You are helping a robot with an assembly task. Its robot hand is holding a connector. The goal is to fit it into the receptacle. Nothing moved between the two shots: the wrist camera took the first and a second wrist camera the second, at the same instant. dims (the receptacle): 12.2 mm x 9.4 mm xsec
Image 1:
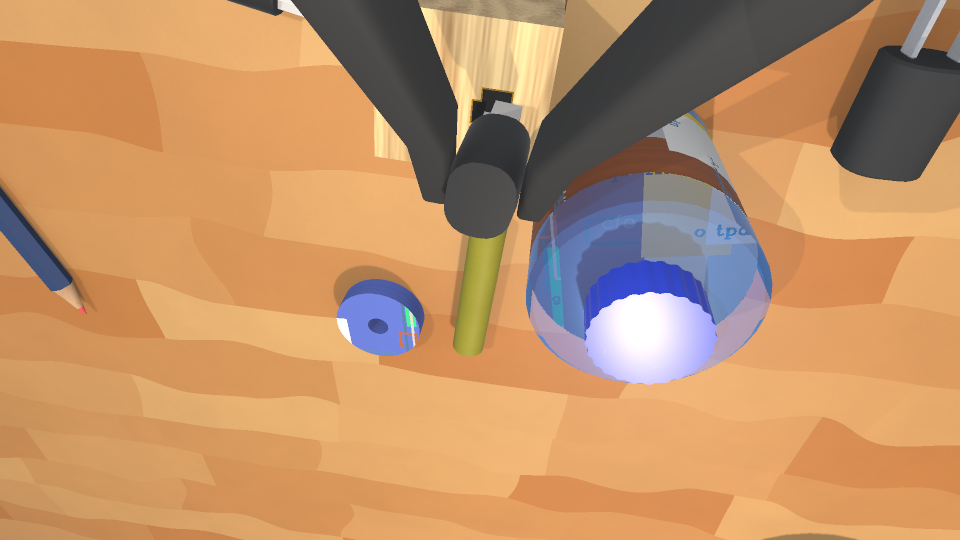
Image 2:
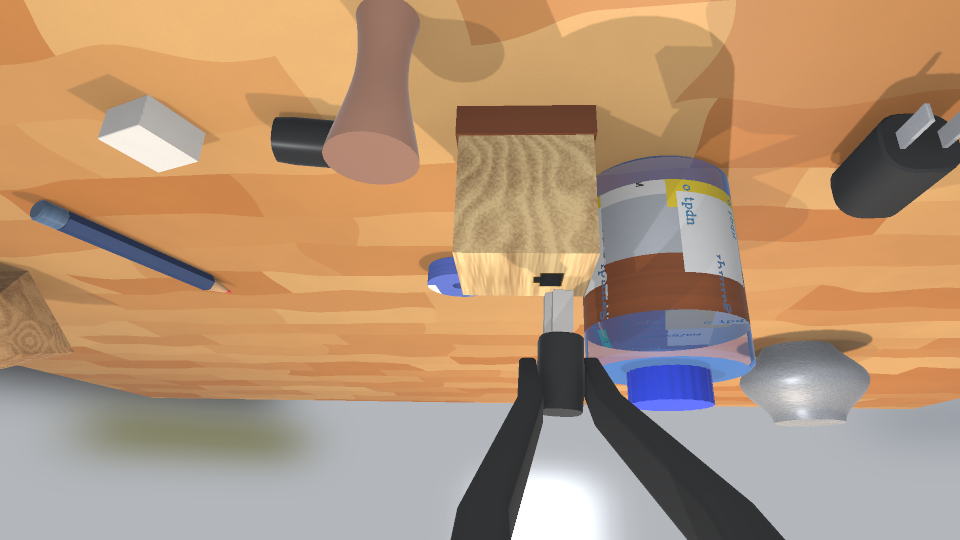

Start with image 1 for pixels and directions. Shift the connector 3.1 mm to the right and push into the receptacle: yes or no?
No. That move goes the wrong way. Twist the connector 3° anticlockwise, as seen from its back end. Move the connector 3.1 mm to the left. Then push it straight in.

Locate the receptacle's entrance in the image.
(494, 114)

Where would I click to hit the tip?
(504, 125)

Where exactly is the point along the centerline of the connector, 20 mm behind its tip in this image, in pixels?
(493, 160)

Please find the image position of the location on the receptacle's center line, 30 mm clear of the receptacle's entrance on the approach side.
(479, 169)

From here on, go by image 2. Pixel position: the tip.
(560, 295)

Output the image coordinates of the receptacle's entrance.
(551, 279)

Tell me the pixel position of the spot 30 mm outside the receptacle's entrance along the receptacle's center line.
(552, 367)

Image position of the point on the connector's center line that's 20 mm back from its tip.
(560, 353)

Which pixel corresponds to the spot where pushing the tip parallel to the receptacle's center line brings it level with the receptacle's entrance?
(560, 280)

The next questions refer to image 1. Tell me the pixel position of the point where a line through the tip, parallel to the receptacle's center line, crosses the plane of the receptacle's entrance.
(507, 116)

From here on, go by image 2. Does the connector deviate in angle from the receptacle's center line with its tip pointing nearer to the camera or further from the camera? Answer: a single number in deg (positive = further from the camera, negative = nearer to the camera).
1

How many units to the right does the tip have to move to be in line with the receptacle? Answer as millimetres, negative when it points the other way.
-3.1

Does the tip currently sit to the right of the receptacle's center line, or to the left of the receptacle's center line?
Right
